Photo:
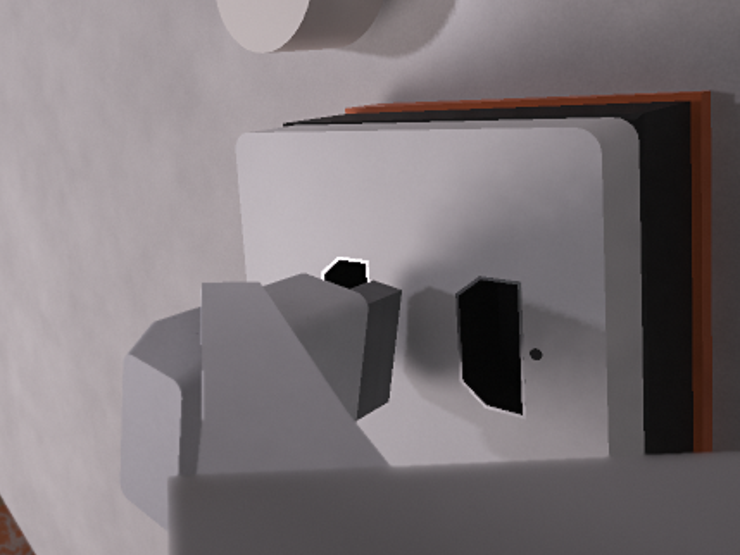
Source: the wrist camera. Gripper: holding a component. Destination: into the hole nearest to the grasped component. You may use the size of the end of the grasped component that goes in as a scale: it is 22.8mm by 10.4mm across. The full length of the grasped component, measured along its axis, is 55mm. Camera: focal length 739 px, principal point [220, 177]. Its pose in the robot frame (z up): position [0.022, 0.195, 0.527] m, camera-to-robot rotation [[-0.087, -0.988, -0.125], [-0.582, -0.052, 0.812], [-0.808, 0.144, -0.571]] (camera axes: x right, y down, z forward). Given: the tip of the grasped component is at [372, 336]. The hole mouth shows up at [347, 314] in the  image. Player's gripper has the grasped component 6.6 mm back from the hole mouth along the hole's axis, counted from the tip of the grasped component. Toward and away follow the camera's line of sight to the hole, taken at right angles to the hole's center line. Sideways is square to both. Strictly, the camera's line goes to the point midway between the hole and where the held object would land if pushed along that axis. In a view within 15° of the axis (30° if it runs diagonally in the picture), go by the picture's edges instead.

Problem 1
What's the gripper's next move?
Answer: Twist the component 10 degrees anticlockwise, as seen from its back end. Shift the component 6 mm toward the top of the picture and 9 mm further from the camera. Then guide it straight in.
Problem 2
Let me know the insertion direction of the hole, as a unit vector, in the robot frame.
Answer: [0.00, 0.13, -0.99]
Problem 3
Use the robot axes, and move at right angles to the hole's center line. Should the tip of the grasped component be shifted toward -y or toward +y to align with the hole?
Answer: +y
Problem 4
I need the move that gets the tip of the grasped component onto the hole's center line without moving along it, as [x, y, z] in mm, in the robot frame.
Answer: [0.7, 10.8, 1.4]
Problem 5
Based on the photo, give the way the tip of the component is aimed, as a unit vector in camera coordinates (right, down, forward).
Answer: [0.71, -0.12, 0.69]
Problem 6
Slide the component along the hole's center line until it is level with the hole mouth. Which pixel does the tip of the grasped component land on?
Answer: [392, 327]
